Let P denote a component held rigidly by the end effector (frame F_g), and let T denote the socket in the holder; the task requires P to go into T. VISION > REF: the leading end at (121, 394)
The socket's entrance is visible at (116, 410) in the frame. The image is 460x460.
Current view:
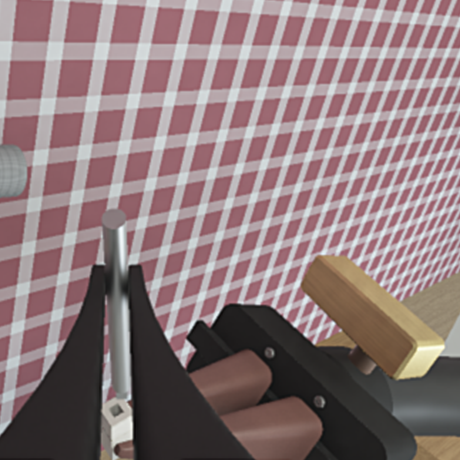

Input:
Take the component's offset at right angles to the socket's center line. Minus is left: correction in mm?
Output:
-2 mm
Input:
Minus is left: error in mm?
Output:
2 mm
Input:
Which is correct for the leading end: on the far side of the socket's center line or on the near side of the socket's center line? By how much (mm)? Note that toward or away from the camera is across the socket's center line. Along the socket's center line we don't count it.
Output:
4 mm to the near side
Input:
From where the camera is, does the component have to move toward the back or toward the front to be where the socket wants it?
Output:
back
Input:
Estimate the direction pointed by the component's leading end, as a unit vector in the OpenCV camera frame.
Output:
[0.03, 0.82, 0.57]
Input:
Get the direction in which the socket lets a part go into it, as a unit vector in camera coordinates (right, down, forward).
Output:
[0.01, 0.80, 0.60]
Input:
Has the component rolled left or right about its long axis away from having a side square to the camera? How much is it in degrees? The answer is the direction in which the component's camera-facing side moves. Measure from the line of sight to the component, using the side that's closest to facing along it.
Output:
Unclear from this view: probably between 18° left and 17° right. A closer look or another angle would help.
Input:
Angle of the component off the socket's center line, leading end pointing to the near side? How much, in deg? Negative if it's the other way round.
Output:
+2
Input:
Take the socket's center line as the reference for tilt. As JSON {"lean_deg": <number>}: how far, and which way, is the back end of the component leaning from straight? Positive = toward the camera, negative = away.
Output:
{"lean_deg": -2}
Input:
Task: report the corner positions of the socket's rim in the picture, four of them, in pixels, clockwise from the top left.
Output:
(107, 408), (117, 403), (124, 411), (114, 417)
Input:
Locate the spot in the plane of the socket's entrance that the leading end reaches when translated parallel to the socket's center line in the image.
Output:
(122, 419)
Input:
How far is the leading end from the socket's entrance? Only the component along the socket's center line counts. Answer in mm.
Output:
15 mm
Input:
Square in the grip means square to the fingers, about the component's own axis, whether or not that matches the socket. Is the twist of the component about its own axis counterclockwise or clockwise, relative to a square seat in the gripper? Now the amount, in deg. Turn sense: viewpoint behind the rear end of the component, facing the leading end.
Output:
Unclear from this view: somewhere between 27° clockwise and 8° counterclockwise. A closer look or another angle would help.
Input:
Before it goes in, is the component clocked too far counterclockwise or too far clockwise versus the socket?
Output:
clockwise
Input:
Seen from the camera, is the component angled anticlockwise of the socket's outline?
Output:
No
